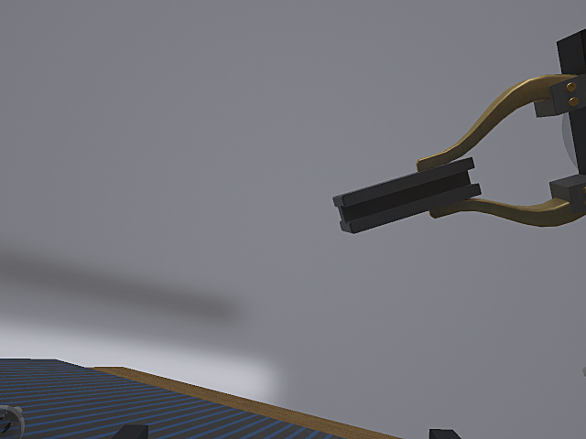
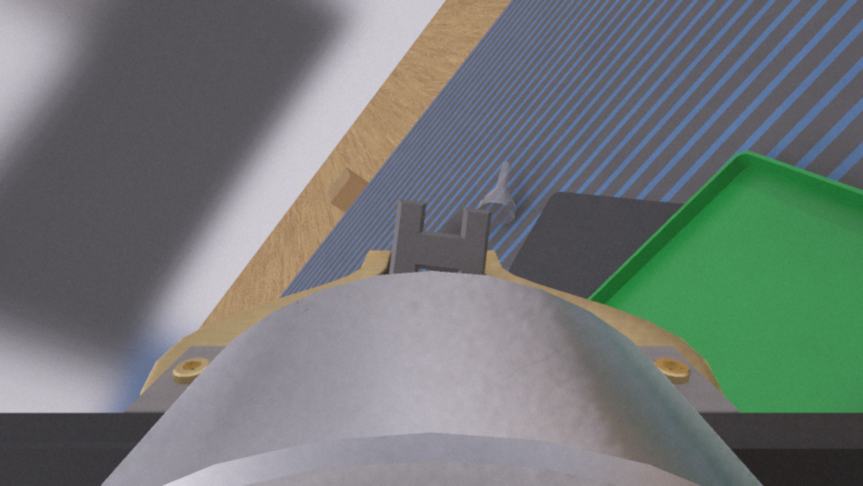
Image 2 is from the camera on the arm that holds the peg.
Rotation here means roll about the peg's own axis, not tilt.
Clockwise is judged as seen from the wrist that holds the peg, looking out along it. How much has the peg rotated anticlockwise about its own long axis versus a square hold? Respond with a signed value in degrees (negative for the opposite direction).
-7
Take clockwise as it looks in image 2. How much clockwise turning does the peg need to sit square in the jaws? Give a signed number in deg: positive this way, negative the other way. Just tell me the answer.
-7
